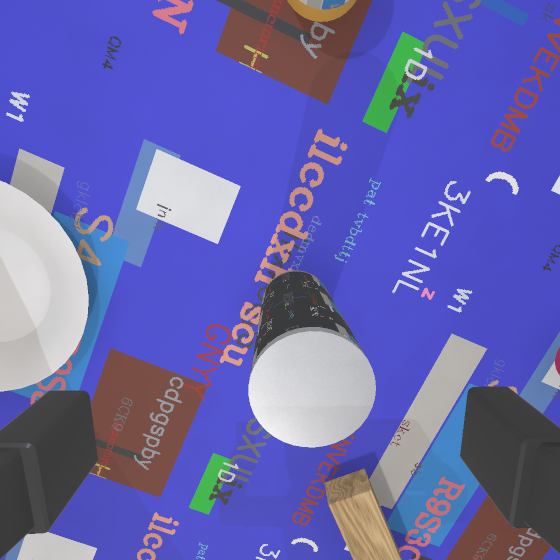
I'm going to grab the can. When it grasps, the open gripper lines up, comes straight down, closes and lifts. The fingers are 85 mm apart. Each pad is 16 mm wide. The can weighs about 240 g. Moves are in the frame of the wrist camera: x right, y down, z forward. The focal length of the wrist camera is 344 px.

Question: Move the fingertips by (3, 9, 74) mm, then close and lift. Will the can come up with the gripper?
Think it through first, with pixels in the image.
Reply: Open fingertips: (192, 375) and (381, 374)
Their height above the table: 122 mm
Way in: clear.
The fingers overlap it by 12 mm from their tips.
Width at the pads: 53 mm
Once gripped, the pads press on it head-on.
Weight: about 240 g
Center of mass: (301, 333), 2 mm horizontally from the middle of where it's gripped
The pads can hold that.
Answer: Yes.

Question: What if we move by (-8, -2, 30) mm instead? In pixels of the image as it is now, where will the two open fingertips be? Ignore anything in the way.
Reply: (121, 379) and (388, 377)

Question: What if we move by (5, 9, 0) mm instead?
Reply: (118, 467) and (485, 464)

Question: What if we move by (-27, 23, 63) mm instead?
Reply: (110, 417) and (315, 415)

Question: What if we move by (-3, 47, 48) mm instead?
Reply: (157, 499) and (387, 496)
